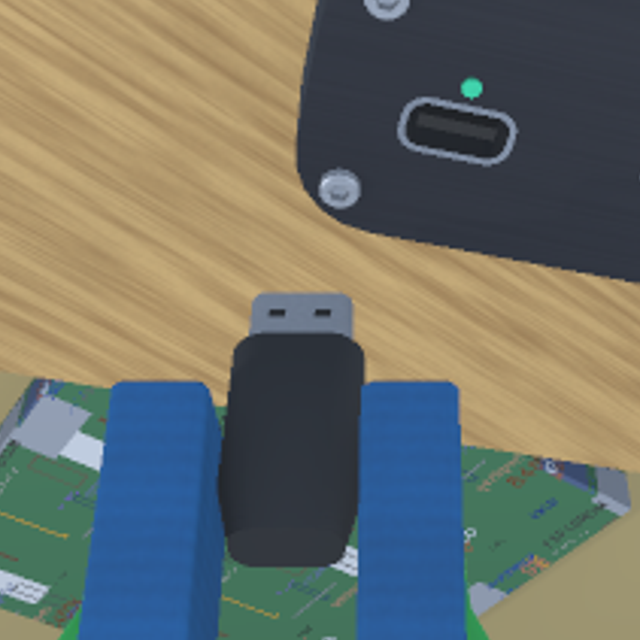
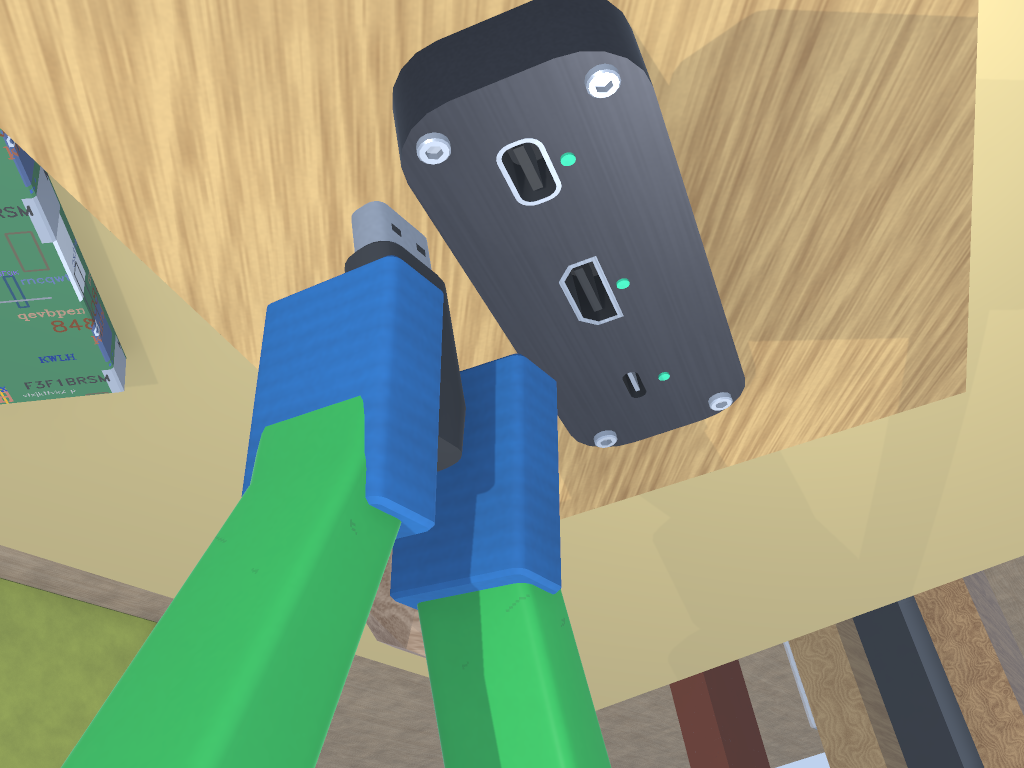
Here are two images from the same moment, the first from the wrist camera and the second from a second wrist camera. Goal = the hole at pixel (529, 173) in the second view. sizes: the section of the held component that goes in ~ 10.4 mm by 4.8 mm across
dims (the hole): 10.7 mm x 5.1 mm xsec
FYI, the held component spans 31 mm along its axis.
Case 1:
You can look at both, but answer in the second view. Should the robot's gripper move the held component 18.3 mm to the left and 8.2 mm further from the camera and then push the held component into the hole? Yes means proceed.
No. That move goes the wrong way. Turn the held component 13 degrees clockwise, as seen from its back end. Move the held component 18.3 mm to the right and 8.2 mm further from the camera. Then guide it straight in.

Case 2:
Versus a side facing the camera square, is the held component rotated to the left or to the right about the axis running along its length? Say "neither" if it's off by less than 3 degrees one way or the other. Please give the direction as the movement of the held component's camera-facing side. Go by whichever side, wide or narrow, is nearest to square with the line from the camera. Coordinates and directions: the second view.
Left

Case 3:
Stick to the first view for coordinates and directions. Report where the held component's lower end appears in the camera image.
(303, 308)

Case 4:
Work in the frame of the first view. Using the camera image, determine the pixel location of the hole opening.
(457, 131)

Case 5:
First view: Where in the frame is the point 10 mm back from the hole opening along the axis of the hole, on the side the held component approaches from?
(460, 192)

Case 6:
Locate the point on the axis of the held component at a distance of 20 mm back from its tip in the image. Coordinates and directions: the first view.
(292, 455)

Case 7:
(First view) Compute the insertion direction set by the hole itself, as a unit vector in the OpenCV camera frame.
[0.00, -0.77, 0.64]

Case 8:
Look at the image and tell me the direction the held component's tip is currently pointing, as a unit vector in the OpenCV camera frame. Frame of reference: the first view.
[0.00, -0.77, 0.64]

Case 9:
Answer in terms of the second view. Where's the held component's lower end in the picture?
(389, 228)

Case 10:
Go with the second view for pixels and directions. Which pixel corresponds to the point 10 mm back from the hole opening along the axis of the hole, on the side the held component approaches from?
(543, 228)

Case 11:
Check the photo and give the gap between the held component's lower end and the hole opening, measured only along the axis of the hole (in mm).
13.0

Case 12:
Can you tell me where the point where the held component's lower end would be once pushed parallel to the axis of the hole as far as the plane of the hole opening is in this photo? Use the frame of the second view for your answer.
(379, 152)

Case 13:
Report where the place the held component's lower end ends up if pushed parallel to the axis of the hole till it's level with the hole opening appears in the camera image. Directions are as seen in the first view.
(309, 227)
